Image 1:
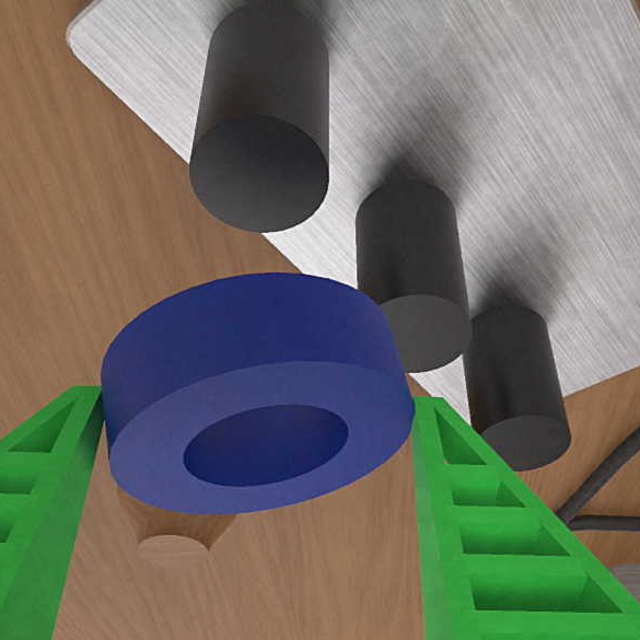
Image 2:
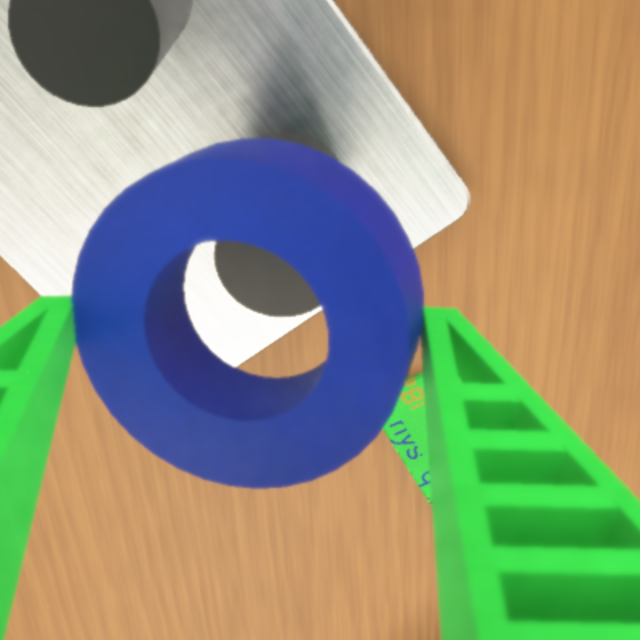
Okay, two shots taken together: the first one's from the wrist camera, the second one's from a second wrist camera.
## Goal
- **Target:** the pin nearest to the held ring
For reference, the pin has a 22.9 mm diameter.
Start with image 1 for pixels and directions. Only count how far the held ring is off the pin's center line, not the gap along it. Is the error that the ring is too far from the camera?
Yes
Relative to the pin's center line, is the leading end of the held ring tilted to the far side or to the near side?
near side
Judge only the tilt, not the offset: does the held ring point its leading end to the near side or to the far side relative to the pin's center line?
near side
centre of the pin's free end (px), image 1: (259, 177)
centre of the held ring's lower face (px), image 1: (250, 366)
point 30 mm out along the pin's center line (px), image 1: (249, 308)
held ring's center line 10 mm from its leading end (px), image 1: (262, 424)
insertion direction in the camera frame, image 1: [-0.01, -0.80, 0.60]
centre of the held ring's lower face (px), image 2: (266, 297)
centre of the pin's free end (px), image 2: (280, 259)
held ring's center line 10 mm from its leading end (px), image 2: (244, 322)
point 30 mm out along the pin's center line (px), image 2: (267, 348)
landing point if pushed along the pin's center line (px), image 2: (280, 207)
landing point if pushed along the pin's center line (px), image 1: (261, 224)
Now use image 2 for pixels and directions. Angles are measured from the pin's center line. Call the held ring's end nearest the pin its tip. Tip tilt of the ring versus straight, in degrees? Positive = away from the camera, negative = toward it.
+7°
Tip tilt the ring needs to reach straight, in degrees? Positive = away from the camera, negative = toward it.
-7°
